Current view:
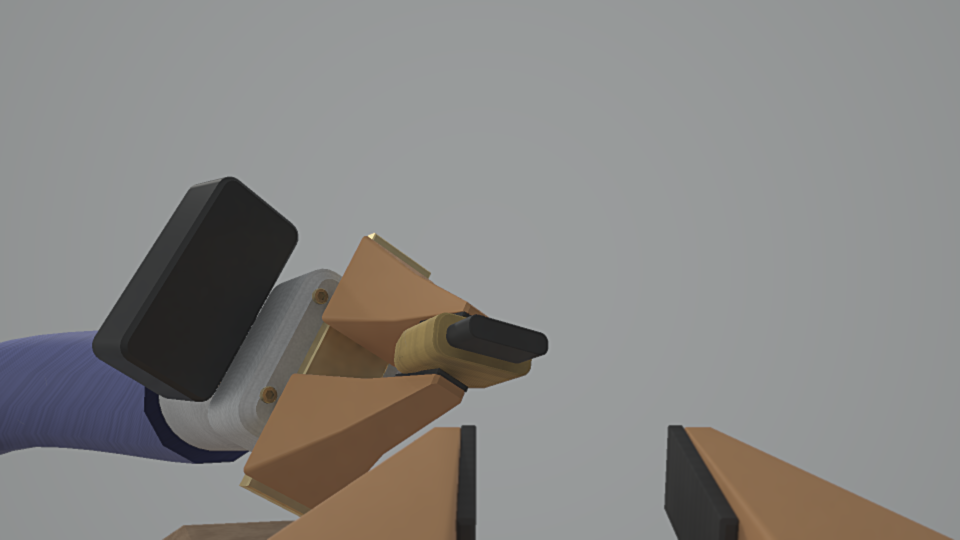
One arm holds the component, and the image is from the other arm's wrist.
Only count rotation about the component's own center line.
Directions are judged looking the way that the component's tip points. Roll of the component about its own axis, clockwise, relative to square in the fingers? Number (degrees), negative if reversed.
17
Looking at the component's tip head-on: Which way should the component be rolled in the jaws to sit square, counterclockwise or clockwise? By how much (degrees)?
Clockwise, 17°
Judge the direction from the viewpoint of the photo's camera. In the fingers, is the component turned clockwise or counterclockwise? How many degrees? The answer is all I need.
Counterclockwise, 17°
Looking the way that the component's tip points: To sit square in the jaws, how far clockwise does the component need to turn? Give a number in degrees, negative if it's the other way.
-17
